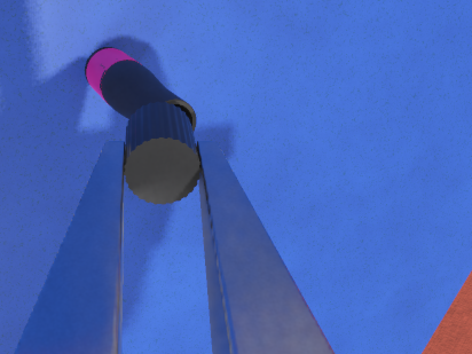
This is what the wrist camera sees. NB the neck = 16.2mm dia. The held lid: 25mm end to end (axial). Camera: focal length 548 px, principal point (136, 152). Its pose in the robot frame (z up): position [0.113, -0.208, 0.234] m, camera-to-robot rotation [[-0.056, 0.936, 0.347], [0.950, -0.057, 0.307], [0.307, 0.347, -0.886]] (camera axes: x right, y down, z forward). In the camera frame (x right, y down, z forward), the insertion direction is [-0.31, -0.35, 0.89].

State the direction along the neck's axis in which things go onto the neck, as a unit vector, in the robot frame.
[0.00, 0.00, -1.00]

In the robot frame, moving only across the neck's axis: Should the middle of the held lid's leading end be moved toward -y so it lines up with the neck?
no

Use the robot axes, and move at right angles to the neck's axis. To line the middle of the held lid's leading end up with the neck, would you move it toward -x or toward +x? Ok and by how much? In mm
0.7 mm -x

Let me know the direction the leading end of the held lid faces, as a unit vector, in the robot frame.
[-0.11, 0.30, -0.95]

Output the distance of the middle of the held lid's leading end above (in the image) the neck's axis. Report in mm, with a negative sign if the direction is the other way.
-0.2

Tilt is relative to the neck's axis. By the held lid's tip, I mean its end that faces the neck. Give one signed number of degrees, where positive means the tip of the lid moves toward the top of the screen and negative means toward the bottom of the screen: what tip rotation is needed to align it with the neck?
-5

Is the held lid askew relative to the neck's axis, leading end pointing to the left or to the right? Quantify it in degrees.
18 degrees right

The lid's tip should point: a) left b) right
a
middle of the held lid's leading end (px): (158, 132)
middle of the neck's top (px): (173, 124)
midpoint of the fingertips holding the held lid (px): (160, 145)
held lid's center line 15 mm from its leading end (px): (160, 155)
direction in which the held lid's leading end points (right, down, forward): [0.00, -0.45, 0.89]
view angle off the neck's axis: 28 degrees
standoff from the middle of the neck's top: 5.5 mm
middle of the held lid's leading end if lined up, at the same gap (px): (179, 129)
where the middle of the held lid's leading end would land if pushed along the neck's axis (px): (152, 127)
